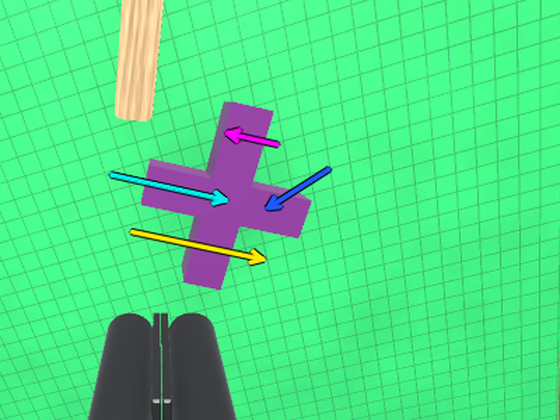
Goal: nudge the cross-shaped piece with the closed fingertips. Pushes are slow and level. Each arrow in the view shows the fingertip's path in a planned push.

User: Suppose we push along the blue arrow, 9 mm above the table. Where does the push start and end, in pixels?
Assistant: From [328, 169] to [267, 207]

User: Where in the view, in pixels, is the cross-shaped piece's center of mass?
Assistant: [222, 197]

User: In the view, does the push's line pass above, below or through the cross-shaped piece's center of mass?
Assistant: Below it

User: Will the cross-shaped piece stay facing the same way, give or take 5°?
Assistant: No.
